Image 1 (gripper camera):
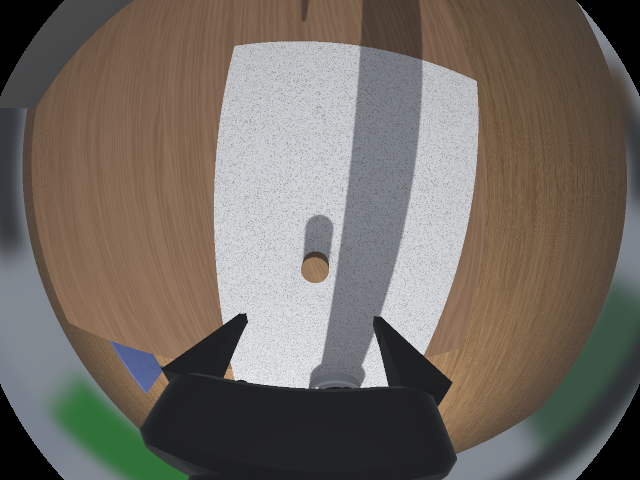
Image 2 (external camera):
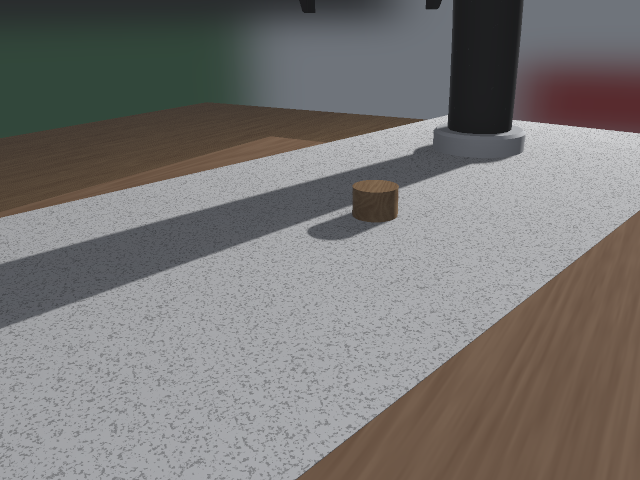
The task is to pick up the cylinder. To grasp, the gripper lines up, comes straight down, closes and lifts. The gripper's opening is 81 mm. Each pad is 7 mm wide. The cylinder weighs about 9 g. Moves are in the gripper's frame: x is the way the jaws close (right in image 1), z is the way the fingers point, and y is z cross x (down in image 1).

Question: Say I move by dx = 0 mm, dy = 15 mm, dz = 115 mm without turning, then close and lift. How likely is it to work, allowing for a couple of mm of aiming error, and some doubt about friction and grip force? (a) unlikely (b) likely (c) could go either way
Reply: b

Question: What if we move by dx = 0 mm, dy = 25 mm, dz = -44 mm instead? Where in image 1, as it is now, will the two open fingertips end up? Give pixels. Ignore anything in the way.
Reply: [234, 393] and [379, 400]

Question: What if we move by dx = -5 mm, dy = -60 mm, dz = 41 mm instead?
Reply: [249, 215] and [361, 214]

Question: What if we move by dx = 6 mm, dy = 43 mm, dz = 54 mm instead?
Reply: [277, 322] and [363, 323]

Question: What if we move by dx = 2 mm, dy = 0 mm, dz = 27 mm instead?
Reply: [260, 297] and [368, 298]

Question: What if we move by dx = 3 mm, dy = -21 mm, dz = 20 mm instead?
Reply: [255, 276] and [374, 277]

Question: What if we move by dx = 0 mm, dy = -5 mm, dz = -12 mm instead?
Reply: [239, 321] and [377, 325]

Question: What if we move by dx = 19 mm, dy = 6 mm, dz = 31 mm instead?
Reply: [284, 303] and [388, 302]

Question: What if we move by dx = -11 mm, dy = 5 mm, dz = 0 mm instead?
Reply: [233, 322] and [355, 327]
